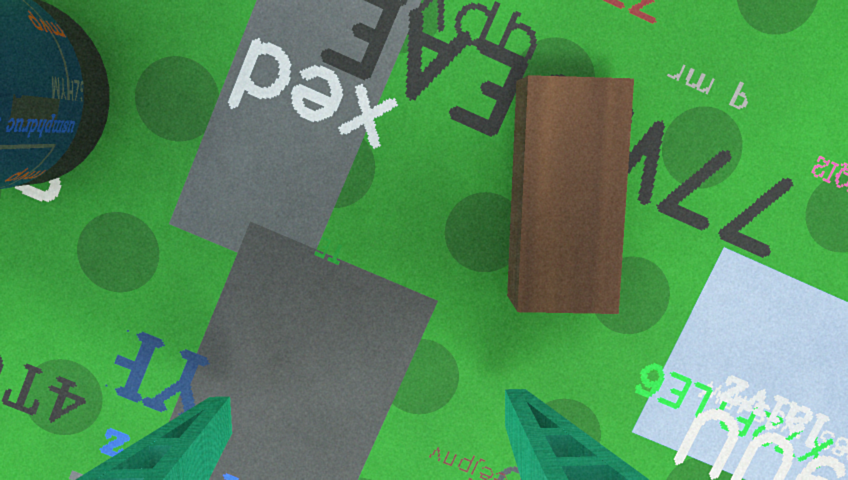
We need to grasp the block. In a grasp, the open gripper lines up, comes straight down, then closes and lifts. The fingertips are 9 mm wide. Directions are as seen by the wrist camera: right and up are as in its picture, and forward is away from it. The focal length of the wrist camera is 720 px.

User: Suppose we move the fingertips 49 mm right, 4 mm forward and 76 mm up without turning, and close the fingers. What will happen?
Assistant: It's held firmly, and lifts cleanly.

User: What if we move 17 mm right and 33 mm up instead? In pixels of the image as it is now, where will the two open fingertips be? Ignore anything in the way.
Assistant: (303, 277) and (577, 271)

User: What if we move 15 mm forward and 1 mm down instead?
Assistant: (247, 404) and (499, 398)
